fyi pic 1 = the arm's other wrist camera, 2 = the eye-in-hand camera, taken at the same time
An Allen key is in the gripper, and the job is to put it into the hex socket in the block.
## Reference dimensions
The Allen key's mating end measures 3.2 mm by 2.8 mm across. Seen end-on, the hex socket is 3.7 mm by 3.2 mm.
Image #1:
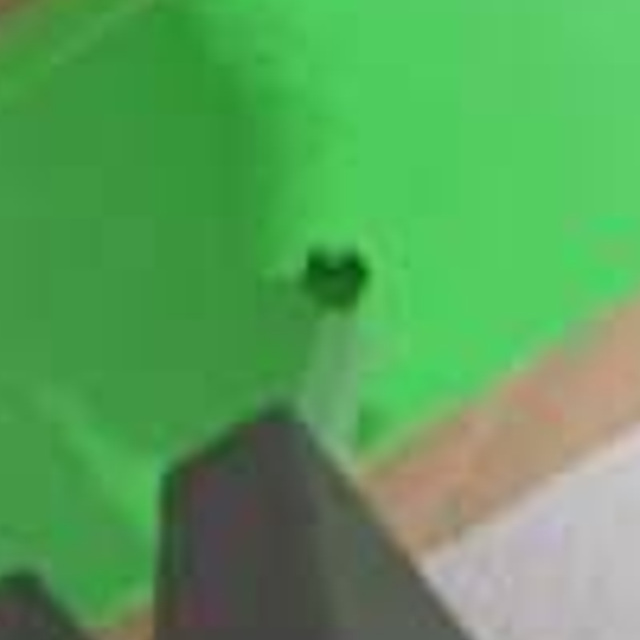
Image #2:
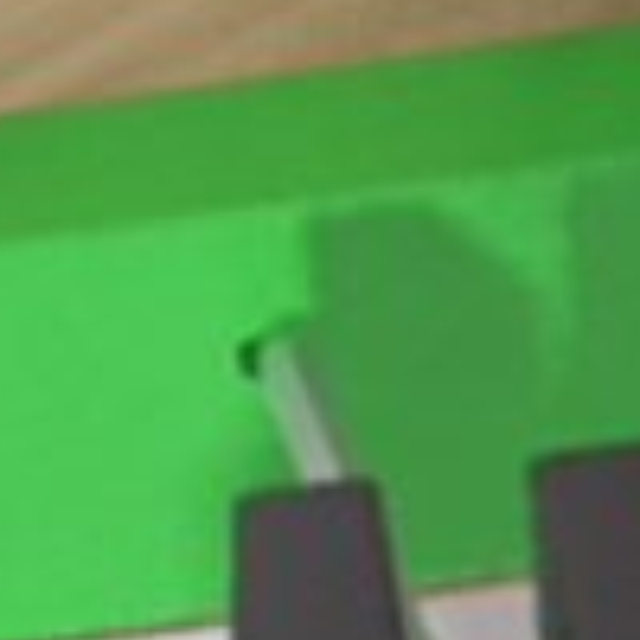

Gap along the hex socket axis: 3.0 mm
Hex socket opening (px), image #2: (268,356)
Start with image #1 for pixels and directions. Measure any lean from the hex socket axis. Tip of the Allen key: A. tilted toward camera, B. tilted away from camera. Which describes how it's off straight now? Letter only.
A
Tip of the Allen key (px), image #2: (285,357)
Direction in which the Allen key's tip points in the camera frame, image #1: [0.14, -0.51, 0.85]
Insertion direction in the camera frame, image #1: [0.04, -0.46, 0.89]
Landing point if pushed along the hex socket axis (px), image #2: (279,325)
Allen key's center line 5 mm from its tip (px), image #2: (307,412)
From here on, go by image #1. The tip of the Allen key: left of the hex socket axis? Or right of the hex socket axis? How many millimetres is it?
0.5 mm right
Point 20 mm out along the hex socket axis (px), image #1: (328,452)
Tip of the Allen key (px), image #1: (343,338)
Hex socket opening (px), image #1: (335,276)
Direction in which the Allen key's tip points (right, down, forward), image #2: [-0.15, -0.49, 0.86]
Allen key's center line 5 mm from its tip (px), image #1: (331,385)
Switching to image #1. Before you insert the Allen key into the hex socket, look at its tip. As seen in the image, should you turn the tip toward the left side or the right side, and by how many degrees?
The left side, 6 degrees
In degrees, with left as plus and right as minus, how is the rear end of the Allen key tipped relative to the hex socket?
+6°
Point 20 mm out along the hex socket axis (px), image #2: (311,591)
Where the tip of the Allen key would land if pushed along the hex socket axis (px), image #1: (344,313)
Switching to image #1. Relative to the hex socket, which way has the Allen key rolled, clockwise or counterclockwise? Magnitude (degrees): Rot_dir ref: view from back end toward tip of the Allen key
0°
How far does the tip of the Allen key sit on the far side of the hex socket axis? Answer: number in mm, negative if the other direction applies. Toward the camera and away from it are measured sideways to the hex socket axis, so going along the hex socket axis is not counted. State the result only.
1.9
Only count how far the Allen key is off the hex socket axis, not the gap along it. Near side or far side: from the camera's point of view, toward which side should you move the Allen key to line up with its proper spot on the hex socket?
Near side
